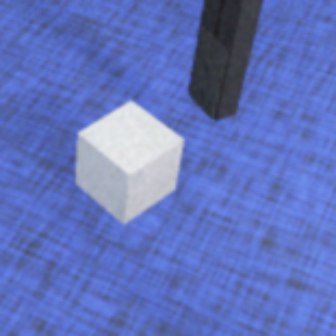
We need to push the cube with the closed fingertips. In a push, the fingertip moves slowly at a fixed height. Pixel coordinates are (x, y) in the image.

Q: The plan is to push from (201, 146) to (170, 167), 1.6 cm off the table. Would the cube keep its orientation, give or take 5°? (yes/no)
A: no
